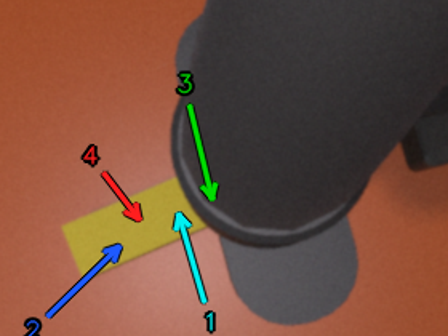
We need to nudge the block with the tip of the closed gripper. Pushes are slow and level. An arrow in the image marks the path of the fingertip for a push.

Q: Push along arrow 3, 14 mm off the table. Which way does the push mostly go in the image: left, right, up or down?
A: down

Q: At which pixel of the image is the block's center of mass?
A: [142, 224]

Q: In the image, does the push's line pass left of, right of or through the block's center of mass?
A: Right of it

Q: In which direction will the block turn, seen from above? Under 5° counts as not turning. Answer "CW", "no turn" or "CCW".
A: CW
